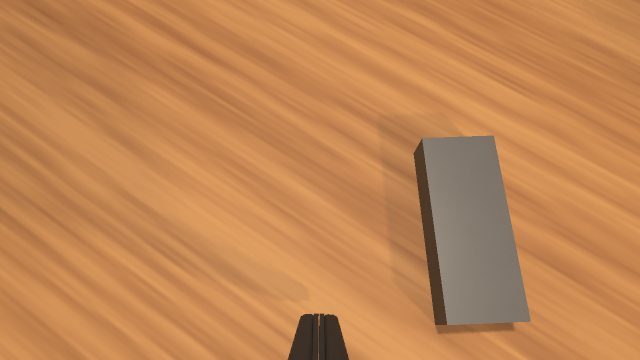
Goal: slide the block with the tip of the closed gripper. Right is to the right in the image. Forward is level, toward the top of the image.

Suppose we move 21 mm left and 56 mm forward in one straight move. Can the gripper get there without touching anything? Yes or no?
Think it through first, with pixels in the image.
Path of the gripper's tip: (319, 318) to (261, 157)
Height above the table: 8 mm to 8 mm
Nothing is in the way.
Answer: Yes
